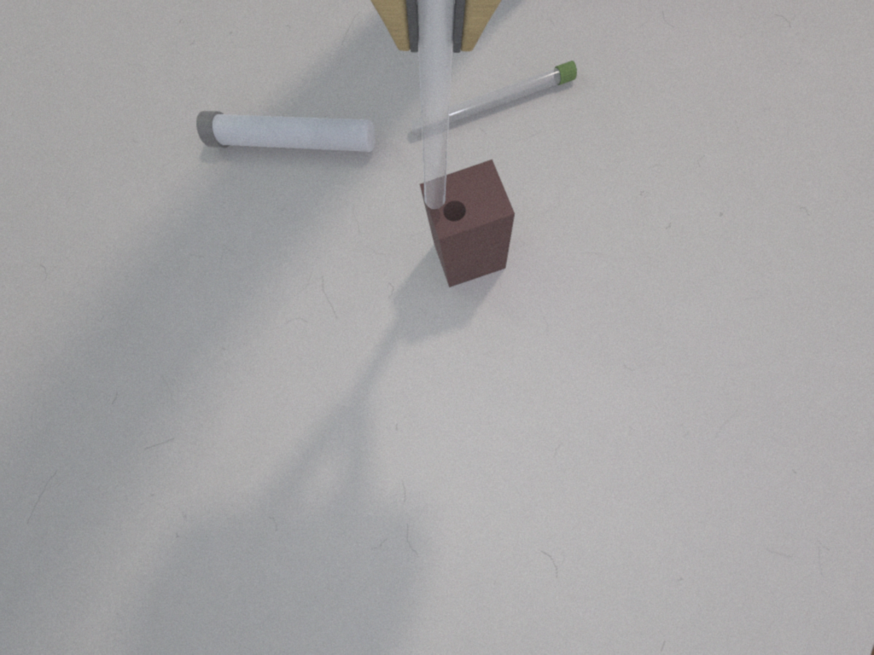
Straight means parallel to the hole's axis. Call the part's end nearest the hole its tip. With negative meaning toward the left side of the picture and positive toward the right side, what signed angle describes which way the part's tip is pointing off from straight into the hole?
-6.0°
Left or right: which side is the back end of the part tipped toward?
Right
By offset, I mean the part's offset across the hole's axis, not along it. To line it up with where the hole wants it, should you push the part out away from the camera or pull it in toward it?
Pull in
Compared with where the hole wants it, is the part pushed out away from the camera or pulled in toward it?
Pushed out
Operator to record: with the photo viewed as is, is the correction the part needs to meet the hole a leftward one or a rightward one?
Rightward
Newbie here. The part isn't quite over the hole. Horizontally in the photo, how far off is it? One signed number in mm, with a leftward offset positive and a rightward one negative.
+7.3 mm
